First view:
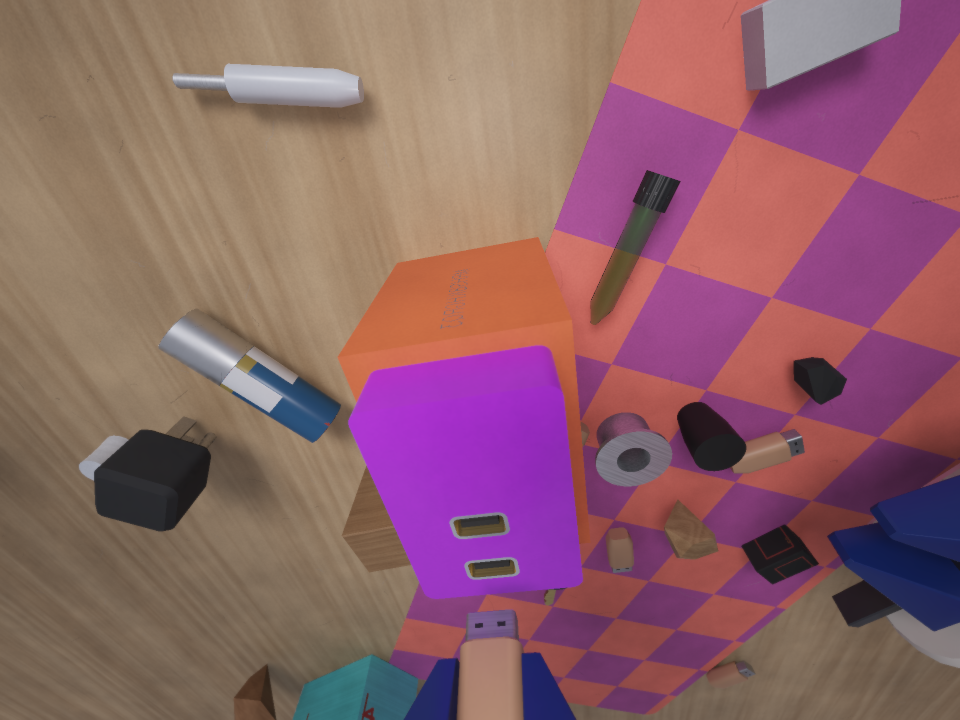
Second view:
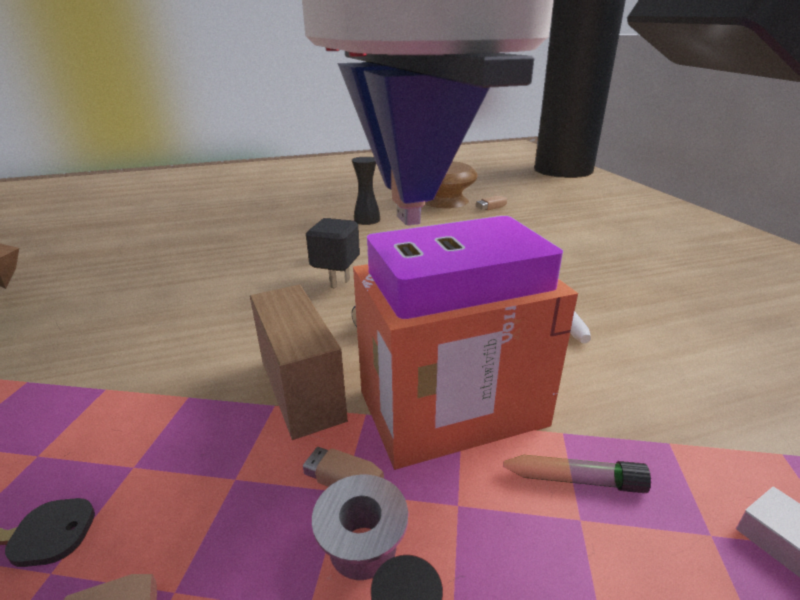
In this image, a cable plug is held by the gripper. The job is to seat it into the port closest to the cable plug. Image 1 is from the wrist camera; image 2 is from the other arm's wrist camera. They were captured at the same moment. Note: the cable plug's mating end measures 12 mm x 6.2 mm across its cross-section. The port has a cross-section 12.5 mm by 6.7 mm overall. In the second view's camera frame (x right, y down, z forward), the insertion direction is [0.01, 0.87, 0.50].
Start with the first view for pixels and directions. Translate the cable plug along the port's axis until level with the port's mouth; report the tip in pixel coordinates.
[492, 568]

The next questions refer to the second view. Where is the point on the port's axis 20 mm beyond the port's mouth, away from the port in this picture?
[408, 201]

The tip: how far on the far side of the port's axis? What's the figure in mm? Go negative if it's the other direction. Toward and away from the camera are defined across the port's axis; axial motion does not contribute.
0.0

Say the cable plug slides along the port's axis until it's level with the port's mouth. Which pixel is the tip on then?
[408, 249]

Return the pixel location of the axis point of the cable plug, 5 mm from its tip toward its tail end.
[408, 207]

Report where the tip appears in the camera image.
[408, 219]

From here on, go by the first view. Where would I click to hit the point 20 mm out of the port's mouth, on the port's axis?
[492, 651]

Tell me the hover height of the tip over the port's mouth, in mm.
12.6 mm

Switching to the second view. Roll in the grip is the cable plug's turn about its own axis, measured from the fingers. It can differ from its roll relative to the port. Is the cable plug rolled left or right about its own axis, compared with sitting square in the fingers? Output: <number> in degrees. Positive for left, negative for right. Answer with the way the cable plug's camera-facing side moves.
0

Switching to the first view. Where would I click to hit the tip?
[492, 617]

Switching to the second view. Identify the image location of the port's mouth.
[408, 249]

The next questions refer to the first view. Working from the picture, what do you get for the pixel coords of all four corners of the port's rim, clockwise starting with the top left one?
[467, 563], [513, 558], [516, 573], [471, 577]

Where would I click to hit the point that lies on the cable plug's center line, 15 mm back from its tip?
[492, 691]

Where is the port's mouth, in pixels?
[492, 568]
